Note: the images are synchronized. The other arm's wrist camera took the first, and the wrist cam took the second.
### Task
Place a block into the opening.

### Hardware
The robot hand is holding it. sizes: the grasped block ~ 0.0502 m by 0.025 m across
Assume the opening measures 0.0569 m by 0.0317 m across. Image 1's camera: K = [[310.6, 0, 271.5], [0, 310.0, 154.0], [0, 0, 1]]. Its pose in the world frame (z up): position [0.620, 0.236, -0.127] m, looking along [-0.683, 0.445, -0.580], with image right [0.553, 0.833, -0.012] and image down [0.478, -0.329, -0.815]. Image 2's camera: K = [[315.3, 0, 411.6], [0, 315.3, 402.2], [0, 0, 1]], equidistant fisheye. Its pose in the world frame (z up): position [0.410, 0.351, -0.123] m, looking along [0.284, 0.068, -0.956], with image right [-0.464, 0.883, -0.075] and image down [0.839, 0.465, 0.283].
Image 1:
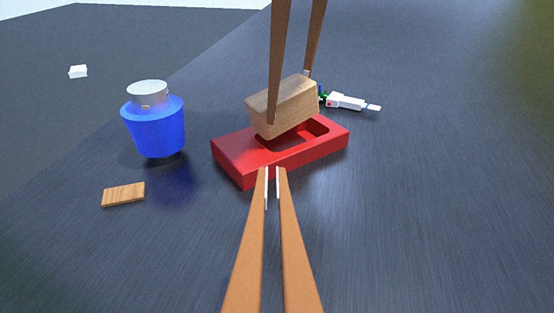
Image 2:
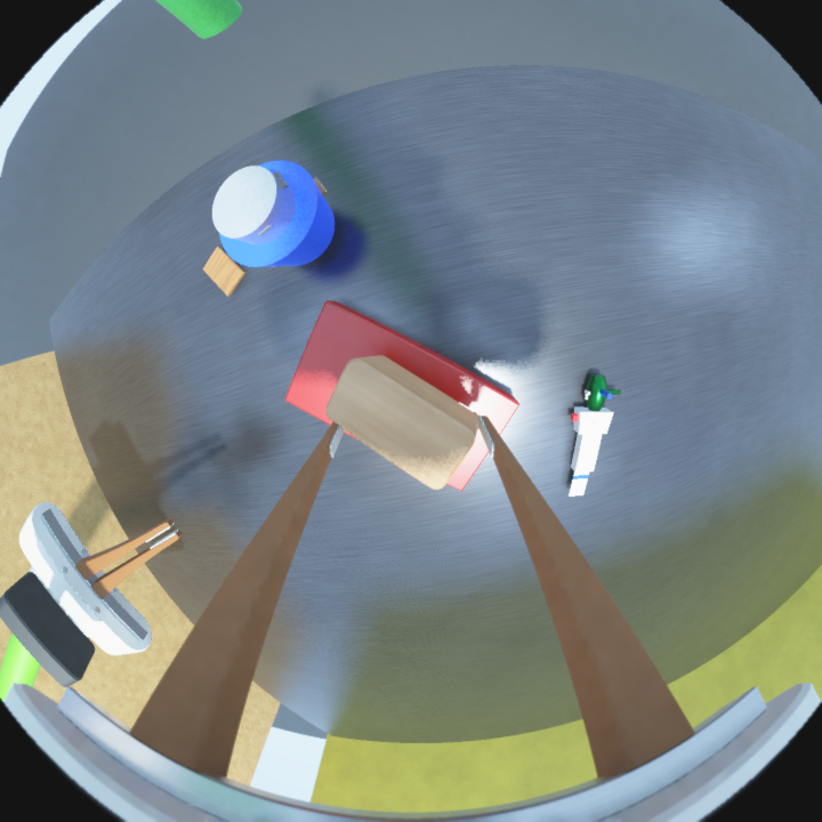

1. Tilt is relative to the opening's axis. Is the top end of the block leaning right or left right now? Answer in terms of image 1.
Left

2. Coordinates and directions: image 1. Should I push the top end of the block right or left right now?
Right

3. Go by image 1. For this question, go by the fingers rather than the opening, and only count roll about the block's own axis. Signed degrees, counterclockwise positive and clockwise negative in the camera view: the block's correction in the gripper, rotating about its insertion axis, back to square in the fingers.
30.2°

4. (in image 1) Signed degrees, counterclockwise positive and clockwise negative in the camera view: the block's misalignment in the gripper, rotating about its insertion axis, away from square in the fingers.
-30.2°

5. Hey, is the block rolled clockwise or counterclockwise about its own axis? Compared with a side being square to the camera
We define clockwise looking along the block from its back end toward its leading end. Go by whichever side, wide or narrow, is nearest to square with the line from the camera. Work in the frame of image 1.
counterclockwise

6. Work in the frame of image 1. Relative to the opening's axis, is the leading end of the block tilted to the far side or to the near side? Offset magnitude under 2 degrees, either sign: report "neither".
far side

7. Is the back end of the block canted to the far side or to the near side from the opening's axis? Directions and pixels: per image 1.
near side

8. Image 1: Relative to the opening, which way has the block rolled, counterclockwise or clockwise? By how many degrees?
clockwise, 1.5 degrees

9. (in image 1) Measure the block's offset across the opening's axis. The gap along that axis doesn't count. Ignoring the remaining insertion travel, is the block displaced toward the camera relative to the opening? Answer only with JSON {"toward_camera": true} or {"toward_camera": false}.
{"toward_camera": false}

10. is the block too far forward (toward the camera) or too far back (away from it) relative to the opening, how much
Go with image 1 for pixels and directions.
too far back, 4 mm
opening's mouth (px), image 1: (292, 133)
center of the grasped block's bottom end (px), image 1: (286, 120)
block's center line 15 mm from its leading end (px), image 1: (282, 104)
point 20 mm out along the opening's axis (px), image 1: (293, 110)
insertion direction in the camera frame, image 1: [0.01, 0.81, 0.58]
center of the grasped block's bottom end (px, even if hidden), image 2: (414, 409)
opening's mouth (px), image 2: (412, 417)
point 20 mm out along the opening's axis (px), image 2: (409, 434)
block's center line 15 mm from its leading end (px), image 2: (404, 417)
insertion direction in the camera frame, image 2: [0.07, -0.28, 0.96]
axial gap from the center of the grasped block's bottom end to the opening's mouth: 9 mm
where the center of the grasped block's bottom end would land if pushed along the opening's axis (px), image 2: (416, 403)
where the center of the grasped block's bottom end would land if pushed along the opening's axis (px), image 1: (285, 130)

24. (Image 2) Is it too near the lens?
Yes

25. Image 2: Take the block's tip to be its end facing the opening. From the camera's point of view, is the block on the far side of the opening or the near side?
The near side
